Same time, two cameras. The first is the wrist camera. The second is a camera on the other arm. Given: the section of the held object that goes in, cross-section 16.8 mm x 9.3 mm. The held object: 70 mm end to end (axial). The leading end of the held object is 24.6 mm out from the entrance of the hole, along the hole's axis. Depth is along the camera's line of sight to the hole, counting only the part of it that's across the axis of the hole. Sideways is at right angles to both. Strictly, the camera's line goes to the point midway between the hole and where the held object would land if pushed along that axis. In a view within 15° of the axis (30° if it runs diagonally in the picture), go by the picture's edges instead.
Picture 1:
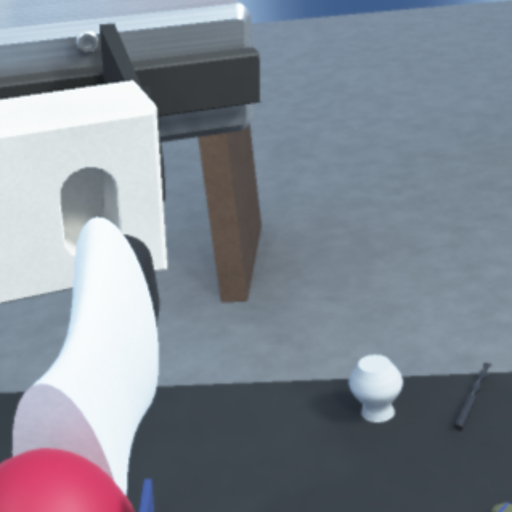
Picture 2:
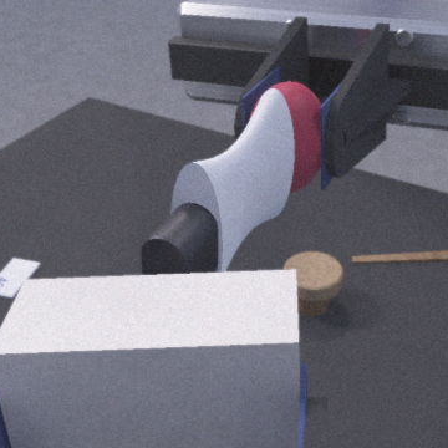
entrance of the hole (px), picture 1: (90, 214)
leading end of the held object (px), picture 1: (127, 279)
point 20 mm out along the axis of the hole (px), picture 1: (119, 265)
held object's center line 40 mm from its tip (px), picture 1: (86, 448)
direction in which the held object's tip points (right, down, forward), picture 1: [0.02, -0.43, 0.90]
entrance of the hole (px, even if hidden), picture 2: (141, 373)
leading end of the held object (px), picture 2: (163, 276)
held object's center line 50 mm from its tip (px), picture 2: (271, 156)
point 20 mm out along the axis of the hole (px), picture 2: (160, 291)
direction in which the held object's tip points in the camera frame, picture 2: [-0.34, 0.43, -0.84]
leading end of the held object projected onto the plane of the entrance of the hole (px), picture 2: (141, 373)
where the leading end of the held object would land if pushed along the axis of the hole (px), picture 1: (91, 214)

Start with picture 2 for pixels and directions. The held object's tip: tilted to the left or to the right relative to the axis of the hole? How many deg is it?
left, 21°

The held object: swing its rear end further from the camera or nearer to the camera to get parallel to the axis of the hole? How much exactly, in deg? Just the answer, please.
further, 7°

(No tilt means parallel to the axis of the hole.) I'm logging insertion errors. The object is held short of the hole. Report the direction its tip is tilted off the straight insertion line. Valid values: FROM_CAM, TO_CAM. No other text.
FROM_CAM

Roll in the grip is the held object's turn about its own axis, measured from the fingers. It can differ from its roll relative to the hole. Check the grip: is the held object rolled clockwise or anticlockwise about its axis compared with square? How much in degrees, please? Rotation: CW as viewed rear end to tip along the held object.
anticlockwise, 5°

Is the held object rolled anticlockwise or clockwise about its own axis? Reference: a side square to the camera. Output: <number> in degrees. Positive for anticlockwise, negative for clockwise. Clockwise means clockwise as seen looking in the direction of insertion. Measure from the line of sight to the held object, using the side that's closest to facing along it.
-34

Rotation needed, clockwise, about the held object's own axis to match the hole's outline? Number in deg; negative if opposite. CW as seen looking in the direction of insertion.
5
